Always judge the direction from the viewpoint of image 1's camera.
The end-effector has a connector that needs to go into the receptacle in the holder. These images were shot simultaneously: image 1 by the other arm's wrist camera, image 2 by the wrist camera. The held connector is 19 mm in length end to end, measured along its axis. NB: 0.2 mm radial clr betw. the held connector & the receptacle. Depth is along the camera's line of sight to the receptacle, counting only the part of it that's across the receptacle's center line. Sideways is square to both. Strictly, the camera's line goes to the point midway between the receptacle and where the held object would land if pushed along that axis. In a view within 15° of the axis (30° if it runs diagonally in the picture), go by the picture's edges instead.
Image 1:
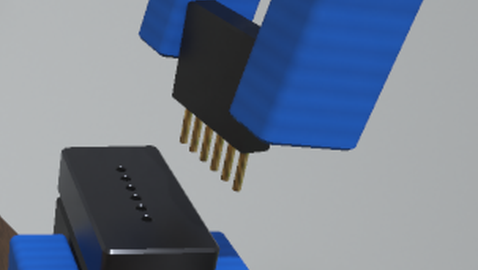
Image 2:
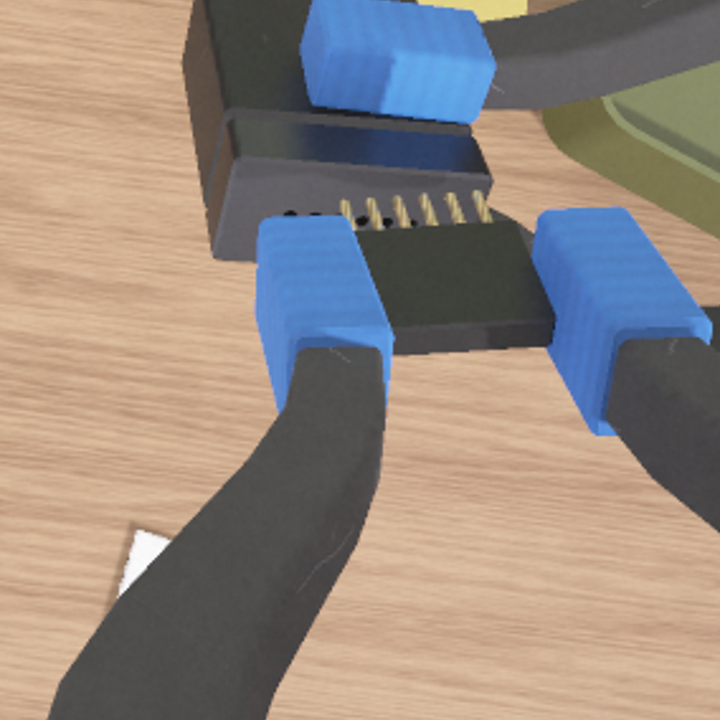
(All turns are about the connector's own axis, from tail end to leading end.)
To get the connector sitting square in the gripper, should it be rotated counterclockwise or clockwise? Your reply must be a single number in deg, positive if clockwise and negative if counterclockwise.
3
